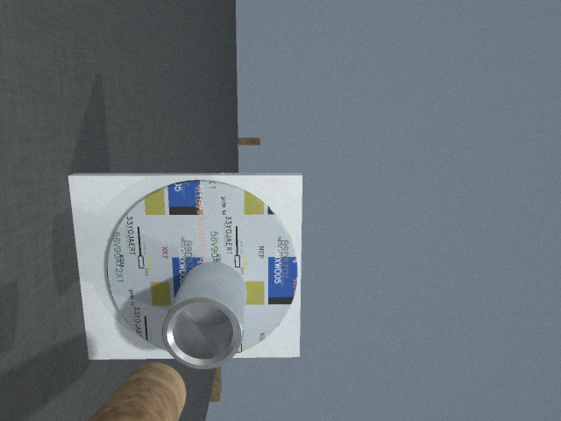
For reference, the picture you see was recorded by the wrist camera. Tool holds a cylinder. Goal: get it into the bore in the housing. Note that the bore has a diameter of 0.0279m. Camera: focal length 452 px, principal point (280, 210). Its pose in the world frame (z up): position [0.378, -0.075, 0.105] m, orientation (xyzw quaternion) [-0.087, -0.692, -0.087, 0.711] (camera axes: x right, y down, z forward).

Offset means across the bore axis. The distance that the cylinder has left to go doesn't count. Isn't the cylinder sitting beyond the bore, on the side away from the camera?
Yes
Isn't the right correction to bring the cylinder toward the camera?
Yes
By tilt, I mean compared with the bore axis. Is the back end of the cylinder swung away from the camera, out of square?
No
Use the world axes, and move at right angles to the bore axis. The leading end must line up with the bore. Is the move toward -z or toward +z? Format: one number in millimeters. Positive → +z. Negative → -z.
+13
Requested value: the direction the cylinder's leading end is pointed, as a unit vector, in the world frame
[-0.95, 0.31, -0.04]
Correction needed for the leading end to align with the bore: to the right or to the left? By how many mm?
11 mm right
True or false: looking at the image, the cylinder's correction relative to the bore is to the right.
True
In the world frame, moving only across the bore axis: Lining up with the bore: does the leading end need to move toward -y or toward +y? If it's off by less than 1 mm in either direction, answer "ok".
-y
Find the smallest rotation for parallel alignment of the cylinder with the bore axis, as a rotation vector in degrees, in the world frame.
[0, 2, 18]
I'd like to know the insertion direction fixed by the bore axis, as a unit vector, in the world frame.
[-1.00, 0.00, 0.00]
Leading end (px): (154, 394)
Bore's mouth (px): (202, 334)
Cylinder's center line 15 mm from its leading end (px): (144, 409)
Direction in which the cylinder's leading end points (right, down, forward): [-0.06, 0.06, 1.00]
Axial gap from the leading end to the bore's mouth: 37 mm
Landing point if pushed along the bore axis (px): (173, 343)
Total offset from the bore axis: 14 mm
